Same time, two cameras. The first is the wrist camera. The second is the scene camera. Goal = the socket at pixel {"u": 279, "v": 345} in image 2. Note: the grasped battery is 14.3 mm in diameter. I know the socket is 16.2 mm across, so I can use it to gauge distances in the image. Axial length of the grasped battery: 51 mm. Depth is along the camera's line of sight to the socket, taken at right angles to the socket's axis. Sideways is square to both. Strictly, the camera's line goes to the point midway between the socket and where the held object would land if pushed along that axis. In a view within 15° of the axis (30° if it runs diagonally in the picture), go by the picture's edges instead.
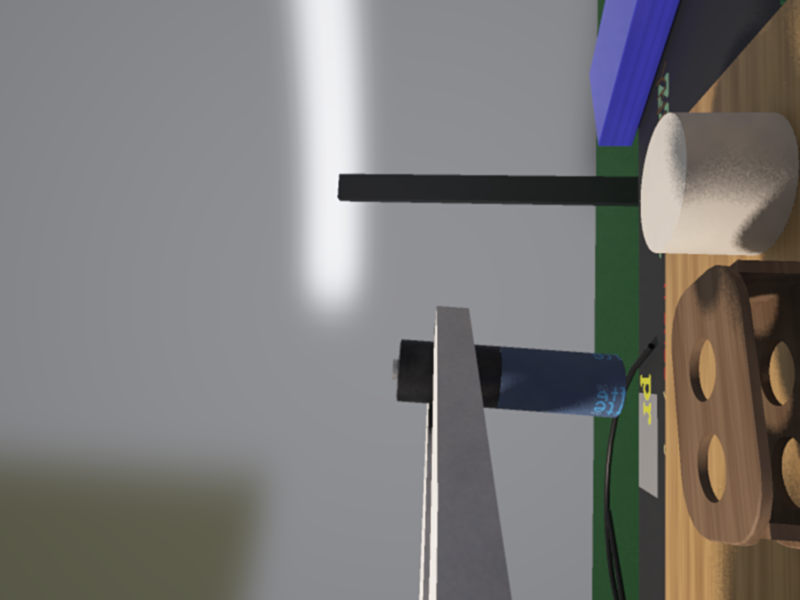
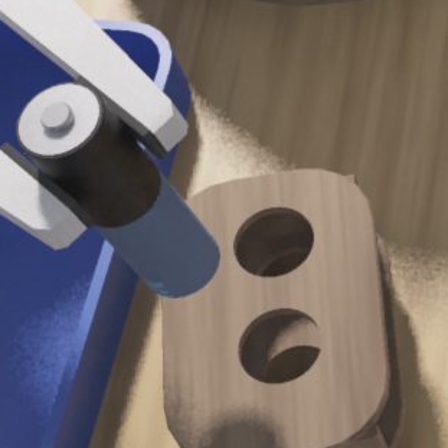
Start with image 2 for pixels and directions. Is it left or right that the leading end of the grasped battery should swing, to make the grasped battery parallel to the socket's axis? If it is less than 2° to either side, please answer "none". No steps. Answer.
Left
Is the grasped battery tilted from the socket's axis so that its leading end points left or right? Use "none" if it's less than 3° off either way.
Right
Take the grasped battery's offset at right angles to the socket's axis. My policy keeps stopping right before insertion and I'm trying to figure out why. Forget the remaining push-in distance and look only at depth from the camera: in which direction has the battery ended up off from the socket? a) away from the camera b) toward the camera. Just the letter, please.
a
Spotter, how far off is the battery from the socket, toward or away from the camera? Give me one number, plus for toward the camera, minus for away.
-11.7 mm
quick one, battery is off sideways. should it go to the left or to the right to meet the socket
to the right
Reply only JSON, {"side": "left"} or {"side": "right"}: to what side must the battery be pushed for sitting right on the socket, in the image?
{"side": "right"}
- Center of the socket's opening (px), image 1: [701, 368]
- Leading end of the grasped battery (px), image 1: [616, 385]
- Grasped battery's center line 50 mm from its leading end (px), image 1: [398, 369]
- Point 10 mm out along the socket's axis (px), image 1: [659, 366]
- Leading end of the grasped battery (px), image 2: [183, 263]
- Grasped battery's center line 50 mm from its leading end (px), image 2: [58, 119]
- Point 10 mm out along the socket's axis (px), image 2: [267, 323]
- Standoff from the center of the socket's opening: 23.6 mm
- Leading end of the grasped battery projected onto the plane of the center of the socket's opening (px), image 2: [217, 320]
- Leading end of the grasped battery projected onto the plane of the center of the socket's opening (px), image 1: [725, 391]
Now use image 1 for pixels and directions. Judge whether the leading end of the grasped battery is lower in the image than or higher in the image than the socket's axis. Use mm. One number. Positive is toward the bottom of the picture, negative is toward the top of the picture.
5.0
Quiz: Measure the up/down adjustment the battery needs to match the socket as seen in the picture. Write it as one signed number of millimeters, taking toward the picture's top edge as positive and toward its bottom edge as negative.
+5.0 mm
